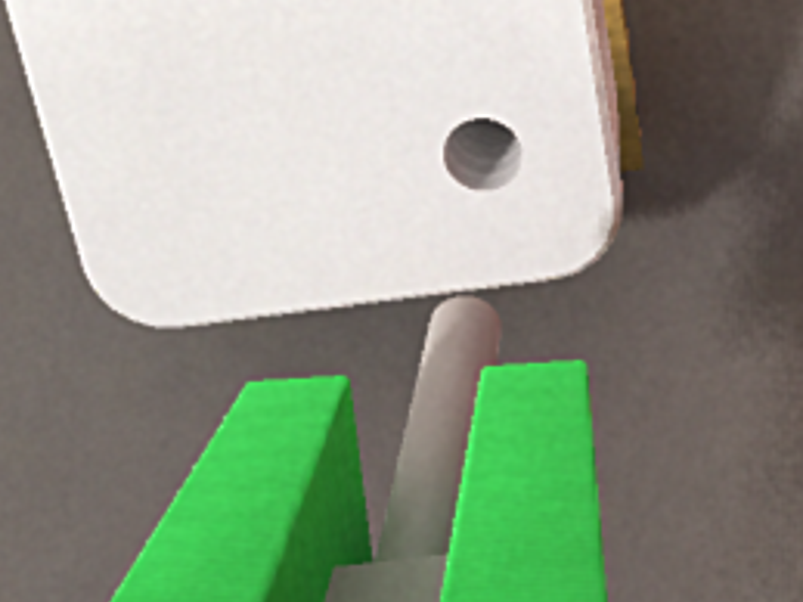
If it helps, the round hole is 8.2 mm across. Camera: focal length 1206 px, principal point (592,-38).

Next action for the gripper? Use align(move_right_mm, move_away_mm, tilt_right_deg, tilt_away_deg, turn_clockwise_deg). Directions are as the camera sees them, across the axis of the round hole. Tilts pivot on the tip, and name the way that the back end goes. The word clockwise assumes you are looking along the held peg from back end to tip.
align(-1.5, -5.0, 0, 0, 0)
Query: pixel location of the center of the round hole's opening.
(482,155)
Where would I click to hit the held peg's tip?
(465,327)
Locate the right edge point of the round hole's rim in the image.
(522,162)
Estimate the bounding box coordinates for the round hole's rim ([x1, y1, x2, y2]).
[442, 117, 522, 191]
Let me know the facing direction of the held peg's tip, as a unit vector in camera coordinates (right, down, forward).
[0.00, -0.28, 0.96]
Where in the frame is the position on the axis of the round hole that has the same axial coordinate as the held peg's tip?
(458,273)
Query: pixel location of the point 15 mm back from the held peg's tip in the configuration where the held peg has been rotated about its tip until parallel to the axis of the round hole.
(444,443)
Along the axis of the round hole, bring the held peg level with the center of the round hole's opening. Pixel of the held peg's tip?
(488,201)
